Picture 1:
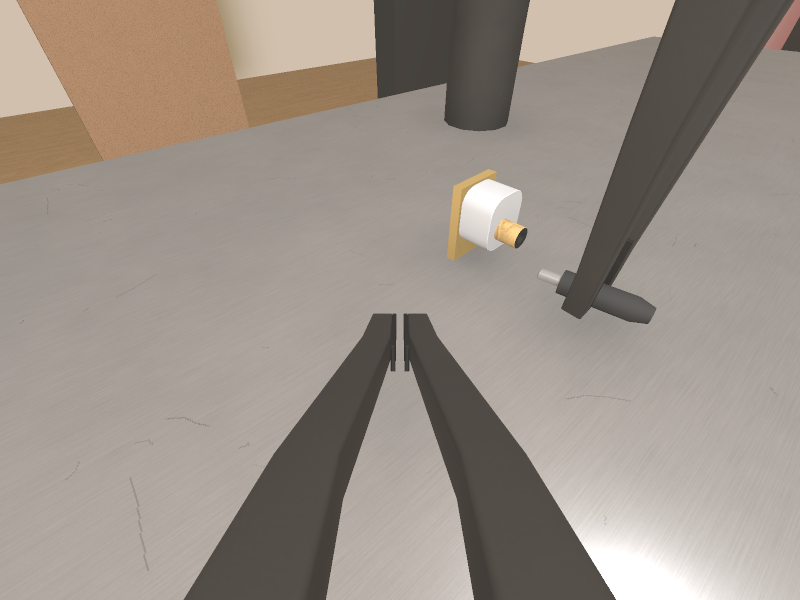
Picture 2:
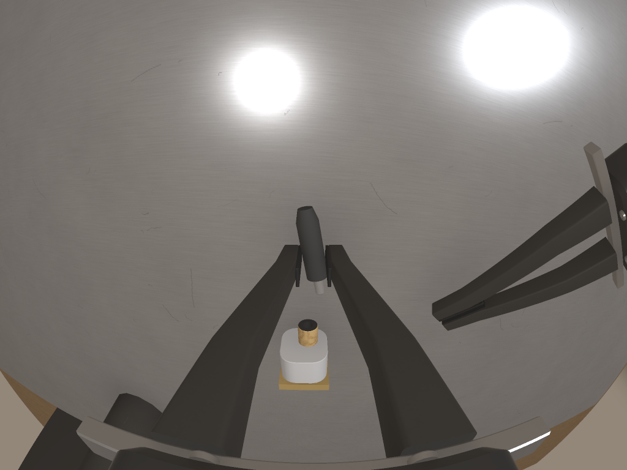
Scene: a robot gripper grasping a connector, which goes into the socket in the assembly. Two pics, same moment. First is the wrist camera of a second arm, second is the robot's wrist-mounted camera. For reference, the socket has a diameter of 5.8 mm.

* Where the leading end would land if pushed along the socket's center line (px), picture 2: (320,315)
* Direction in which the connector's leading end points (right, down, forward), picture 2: [0.16, 0.92, 0.34]
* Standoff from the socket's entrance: 16.5 mm
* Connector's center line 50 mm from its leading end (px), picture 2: (304,208)
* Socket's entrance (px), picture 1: (520,238)
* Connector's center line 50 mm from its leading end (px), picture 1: (651,315)
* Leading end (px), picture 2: (320,292)
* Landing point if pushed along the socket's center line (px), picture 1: (509,258)

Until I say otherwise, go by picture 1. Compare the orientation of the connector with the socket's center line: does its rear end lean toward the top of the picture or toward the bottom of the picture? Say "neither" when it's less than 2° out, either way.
Up

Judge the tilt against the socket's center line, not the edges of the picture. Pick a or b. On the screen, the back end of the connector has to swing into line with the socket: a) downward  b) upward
a
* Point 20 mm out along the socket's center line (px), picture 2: (307,296)

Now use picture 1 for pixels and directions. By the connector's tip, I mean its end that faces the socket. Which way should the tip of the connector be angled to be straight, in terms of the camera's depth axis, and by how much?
Away from the camera, 8°

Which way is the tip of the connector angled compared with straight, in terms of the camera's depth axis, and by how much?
Toward the camera, 8°
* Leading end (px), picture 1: (538,272)
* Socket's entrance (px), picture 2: (307,325)

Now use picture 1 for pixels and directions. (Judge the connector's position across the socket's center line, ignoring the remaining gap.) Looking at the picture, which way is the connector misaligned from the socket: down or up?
Down
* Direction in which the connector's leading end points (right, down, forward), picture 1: [-0.80, -0.40, 0.44]
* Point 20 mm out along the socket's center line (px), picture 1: (557,254)
